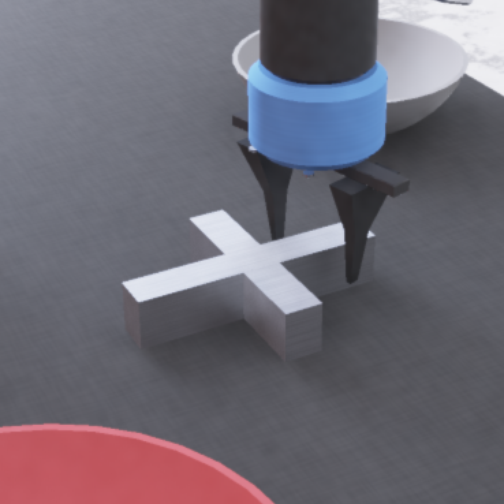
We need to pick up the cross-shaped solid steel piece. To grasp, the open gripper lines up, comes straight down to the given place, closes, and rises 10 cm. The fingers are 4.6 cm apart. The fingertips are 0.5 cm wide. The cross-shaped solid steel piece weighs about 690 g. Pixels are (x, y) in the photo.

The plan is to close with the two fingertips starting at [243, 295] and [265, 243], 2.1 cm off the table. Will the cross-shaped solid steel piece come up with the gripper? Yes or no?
Yes
